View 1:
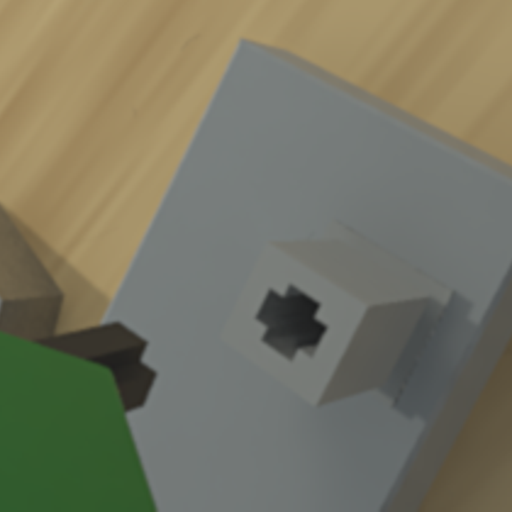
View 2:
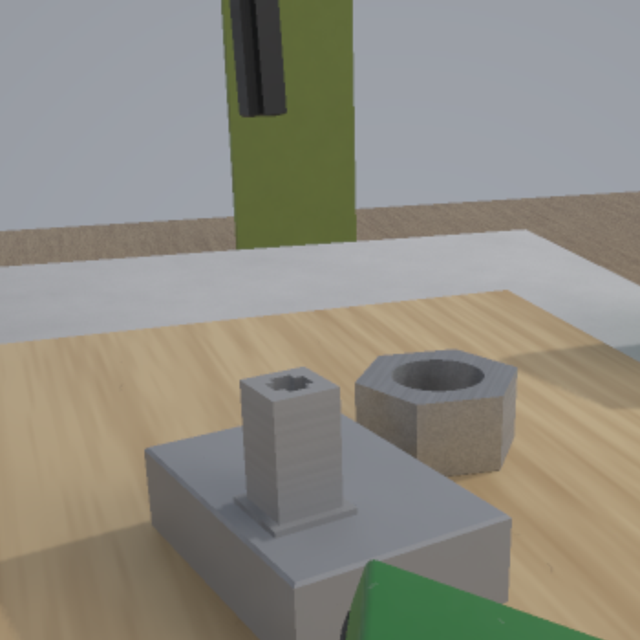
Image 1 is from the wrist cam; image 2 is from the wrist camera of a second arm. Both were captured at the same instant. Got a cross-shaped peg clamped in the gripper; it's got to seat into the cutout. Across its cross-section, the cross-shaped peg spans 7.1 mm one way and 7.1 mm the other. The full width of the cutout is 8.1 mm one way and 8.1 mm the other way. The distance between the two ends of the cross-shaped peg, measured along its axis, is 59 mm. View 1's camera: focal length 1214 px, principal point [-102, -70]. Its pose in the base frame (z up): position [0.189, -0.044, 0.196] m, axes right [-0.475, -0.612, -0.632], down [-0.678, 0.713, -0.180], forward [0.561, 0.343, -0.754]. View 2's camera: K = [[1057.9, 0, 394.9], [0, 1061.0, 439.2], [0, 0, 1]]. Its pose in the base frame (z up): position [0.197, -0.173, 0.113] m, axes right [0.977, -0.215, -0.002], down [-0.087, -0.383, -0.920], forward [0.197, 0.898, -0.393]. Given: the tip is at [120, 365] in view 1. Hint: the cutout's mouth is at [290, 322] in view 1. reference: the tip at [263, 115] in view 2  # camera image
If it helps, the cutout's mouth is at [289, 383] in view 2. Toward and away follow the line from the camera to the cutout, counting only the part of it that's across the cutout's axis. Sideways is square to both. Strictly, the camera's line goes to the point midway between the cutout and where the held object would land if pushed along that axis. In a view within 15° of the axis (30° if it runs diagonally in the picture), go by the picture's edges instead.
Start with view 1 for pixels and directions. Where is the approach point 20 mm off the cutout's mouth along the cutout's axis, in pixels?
[219, 334]
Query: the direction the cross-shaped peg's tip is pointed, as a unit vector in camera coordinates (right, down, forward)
[0.65, 0.12, 0.75]
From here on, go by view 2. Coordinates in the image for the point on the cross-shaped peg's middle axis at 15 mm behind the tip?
[255, 17]
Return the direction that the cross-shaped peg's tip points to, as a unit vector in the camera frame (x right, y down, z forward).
[0.04, 0.94, 0.34]
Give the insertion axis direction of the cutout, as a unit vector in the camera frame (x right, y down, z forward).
[0.00, 0.92, 0.39]
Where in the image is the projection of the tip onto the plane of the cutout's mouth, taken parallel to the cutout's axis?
[276, 388]
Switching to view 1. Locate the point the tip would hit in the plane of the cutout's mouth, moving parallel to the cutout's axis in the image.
[318, 329]
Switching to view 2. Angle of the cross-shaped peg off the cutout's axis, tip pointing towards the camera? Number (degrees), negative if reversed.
3
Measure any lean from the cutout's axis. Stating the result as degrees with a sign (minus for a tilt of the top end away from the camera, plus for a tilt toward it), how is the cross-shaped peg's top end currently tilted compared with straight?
-3°
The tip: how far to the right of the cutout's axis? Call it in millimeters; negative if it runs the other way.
-2.3
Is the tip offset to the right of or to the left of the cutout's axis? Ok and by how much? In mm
Left, 2.3 mm
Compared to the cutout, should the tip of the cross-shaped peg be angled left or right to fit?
Left.
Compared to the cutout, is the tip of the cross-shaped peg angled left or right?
Right.
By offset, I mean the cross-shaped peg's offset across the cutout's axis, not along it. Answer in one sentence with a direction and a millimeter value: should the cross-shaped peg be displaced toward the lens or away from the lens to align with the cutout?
It should be displaced 2.5 mm away from the lens.
